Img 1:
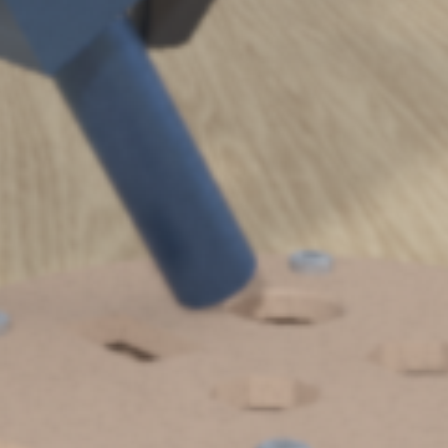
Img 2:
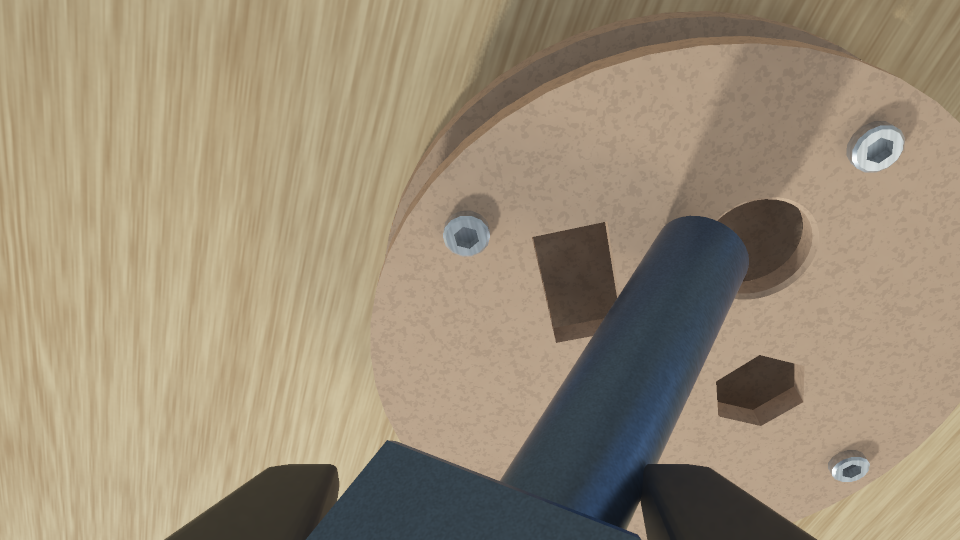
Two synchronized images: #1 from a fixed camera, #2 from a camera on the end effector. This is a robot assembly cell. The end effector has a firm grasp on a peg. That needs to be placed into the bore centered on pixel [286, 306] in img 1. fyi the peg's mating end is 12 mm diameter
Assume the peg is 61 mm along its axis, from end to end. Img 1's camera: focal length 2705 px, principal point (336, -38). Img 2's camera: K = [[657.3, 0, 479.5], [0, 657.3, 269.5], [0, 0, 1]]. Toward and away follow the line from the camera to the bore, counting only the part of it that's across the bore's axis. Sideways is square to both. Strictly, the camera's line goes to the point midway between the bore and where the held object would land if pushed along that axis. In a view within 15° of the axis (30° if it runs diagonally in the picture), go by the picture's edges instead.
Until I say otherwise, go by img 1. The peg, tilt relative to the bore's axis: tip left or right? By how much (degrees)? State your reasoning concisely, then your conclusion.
Tip at (214, 275)
30 mm back along its center line: (119, 100)
If it were straight, that would be at (220, 46)
The difference has a component of 97.2 px left
At about 8.04 px/mm, that's 97.2 / 8.04 = 12.1 mm
Its rear end leans asin(12.1 / 30) = 24° that way, so its tip points right
=> Right, 24°
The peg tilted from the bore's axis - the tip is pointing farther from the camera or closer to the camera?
Farther
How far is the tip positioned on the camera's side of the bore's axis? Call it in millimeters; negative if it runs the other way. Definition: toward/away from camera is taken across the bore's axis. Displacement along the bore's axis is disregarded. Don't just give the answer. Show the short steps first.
Img 1: tip at (214, 275), bore at (286, 306)
Img 2: tip at (701, 254), bore at (757, 250)
Let g be the gap along the axis, d the offset away from img 1's camera, and s the offset to the right in img 1
s ≈ -9.4 mm
In img 1 it looks 3.6 mm out along the axis: 0.96 g + 0.28 d = 3.6
In img 2 it looks -5.9 mm across the axis (right is positive): 0.9 d + 0.43 s = -5.9
Solving: g = 4.4 mm, d = -2.1 mm
=> 2.1
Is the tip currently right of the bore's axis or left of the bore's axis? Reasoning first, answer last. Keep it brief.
Tip at (214, 275), bore at (286, 306)
Gap along the axis ≈ 4.4 mm
Pushed straight in, it lands at (213, 309)
Its miss has a component of 72.7 px left
Scale that way ≈ 7.76 px/mm
Offset = 72.7 / 7.76 = 9.4 mm
=> Left
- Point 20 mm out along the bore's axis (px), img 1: (291, 155)
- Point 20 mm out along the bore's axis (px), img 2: (821, 341)
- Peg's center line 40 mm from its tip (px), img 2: (563, 503)
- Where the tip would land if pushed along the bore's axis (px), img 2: (691, 237)
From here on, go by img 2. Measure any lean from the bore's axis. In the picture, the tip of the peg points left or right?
right
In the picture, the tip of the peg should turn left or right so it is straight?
left
